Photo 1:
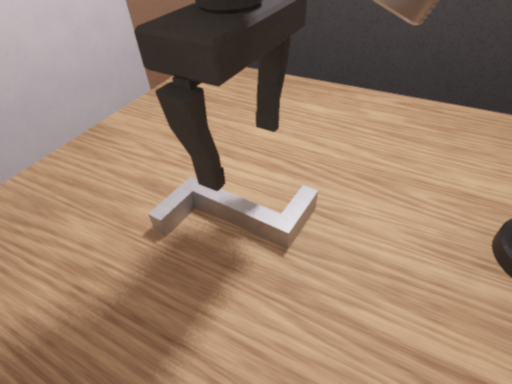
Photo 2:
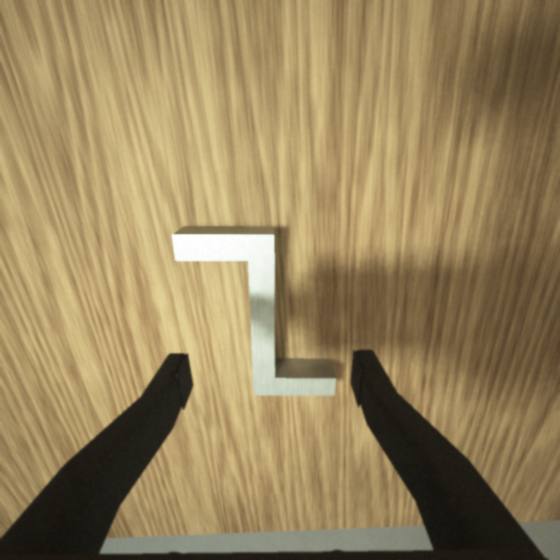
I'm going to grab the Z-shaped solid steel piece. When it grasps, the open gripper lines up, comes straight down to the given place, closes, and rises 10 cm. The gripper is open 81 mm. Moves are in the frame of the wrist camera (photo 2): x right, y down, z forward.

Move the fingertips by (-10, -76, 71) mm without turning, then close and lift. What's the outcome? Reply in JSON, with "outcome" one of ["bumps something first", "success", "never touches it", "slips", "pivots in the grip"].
{"outcome": "bumps something first"}

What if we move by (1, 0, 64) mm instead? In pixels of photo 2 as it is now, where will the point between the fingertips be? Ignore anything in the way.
(275, 342)

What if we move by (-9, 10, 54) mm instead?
(260, 360)

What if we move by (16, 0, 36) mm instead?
(299, 351)

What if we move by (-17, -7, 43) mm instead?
(246, 338)
